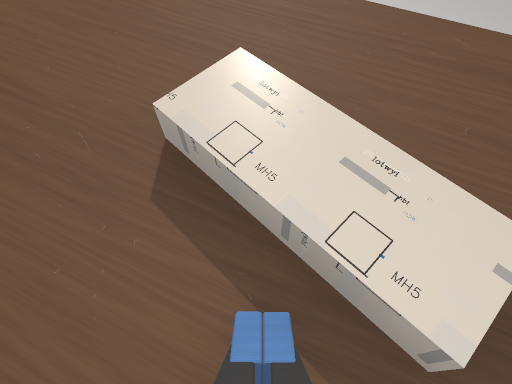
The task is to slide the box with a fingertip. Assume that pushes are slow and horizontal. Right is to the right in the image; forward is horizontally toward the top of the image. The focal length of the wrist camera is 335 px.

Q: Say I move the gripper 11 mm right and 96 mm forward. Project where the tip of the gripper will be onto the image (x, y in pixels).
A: (279, 142)

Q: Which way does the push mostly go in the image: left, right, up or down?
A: up

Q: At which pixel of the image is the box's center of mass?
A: (316, 178)

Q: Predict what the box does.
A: It slides, and turns clockwise by about 20° (seen from above).
